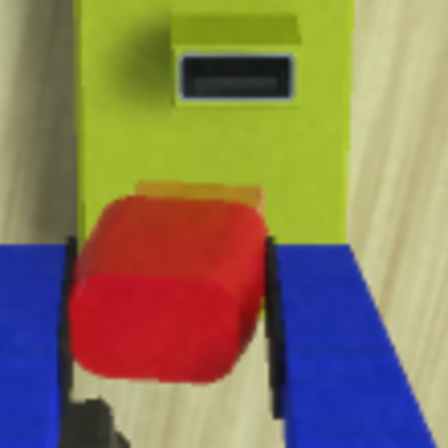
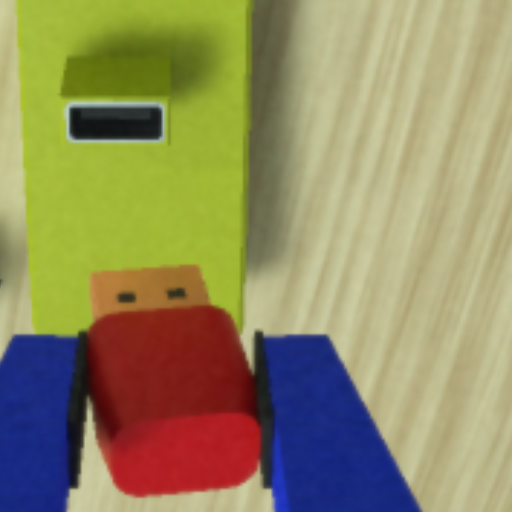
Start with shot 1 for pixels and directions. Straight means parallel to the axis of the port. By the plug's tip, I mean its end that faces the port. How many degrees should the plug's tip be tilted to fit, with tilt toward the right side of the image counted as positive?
-8.3°

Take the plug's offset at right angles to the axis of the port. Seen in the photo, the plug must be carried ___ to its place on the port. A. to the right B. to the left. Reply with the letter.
A
